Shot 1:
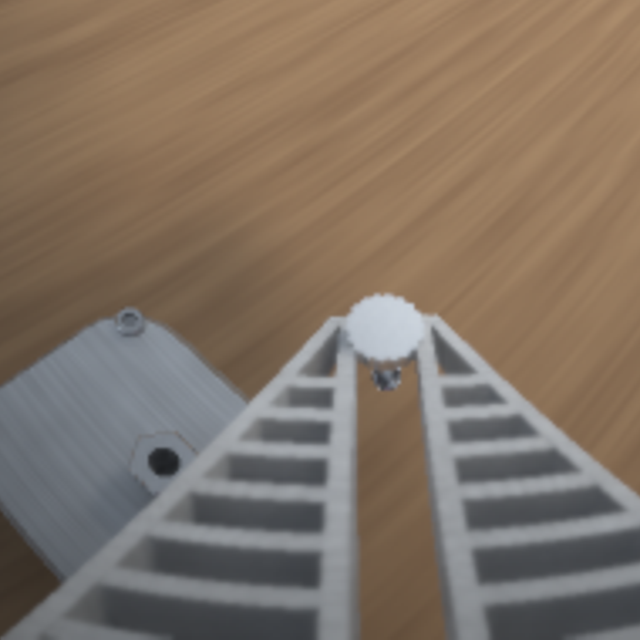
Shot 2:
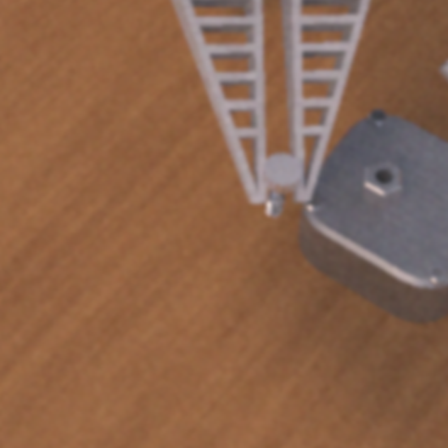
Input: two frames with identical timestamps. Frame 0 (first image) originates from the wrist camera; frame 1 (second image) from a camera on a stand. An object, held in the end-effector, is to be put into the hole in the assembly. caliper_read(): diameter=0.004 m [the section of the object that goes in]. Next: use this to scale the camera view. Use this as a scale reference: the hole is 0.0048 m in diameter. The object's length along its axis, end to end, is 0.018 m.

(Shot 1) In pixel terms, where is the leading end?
(386, 379)

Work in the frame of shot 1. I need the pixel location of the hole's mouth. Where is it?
(163, 461)

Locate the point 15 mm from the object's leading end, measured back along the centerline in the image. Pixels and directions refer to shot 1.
(385, 338)

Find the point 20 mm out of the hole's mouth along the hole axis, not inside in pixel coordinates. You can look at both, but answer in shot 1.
(135, 419)

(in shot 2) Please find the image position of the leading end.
(273, 210)

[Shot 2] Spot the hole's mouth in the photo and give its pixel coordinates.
(384, 176)

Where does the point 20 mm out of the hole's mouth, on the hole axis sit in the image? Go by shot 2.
(392, 133)

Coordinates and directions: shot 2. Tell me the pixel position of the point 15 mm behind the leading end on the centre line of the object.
(281, 177)

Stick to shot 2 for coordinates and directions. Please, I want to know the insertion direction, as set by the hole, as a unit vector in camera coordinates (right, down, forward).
[-0.04, 0.64, 0.77]

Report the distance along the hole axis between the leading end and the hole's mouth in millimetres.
8.9 mm

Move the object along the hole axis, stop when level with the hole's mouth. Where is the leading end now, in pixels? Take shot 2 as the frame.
(272, 228)

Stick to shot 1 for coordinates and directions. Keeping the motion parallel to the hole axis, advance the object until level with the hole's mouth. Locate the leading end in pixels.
(383, 399)

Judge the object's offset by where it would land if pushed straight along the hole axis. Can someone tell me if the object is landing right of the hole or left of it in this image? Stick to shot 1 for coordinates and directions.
It's landing right of it.

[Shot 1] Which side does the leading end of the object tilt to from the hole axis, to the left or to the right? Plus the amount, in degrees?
Right, 4°

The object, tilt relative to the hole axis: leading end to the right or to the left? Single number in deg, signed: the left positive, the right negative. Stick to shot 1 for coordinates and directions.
-4

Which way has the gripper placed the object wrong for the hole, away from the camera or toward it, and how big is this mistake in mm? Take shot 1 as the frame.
Away from the camera, 6.4 mm.

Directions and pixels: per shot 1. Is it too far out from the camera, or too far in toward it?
Too far out from the camera, 6.4 mm.

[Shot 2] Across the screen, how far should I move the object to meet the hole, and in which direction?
27.0 mm to the right

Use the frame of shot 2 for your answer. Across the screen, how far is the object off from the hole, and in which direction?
27.0 mm to the left
